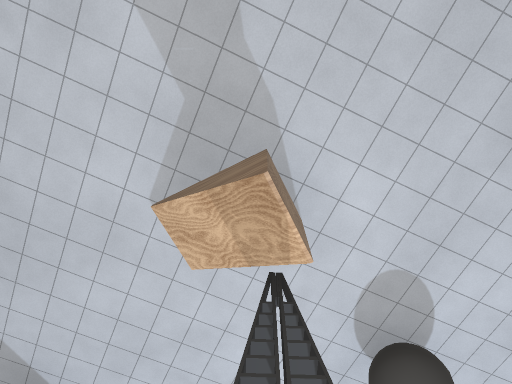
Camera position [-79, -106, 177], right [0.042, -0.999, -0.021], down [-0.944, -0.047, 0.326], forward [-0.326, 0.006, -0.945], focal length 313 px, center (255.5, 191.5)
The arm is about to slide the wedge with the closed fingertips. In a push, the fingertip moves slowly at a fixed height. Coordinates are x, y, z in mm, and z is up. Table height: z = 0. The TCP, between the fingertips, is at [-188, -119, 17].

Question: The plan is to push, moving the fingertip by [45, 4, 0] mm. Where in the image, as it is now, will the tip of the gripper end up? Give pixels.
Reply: [273, 207]

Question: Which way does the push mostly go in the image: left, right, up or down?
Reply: up

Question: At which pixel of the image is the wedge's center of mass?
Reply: [241, 215]

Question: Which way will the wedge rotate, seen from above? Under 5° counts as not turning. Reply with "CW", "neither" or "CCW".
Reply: CCW
